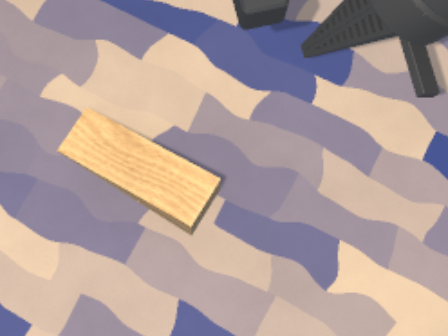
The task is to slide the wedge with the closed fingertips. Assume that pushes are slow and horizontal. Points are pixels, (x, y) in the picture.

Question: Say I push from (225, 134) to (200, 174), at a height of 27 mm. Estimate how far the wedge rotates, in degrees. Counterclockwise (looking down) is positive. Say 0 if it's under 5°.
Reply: -6
